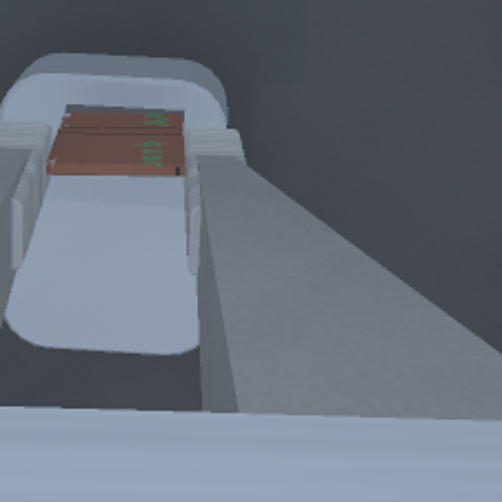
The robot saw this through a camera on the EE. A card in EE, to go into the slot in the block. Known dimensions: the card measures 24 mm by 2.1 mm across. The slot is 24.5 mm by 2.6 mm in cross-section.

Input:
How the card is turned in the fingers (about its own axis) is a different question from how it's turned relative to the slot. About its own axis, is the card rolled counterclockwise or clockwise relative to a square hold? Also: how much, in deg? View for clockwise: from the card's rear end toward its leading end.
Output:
counterclockwise, 1°
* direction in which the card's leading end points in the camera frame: [-0.01, -0.29, 0.96]
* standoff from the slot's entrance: 2.5 mm
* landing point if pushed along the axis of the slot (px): (124, 113)
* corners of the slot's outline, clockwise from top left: (66, 103), (184, 110), (184, 122), (65, 116)

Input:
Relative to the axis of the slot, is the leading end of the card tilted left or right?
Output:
left

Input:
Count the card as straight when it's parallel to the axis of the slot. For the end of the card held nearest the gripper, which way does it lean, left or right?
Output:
right

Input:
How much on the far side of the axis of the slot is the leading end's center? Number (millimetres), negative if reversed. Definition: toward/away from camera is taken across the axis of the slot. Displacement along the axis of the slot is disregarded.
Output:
0.1

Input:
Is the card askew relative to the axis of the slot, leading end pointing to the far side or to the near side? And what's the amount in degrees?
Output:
far side, 1°
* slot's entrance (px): (125, 113)
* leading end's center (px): (123, 117)
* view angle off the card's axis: 17°
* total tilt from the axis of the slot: 4°
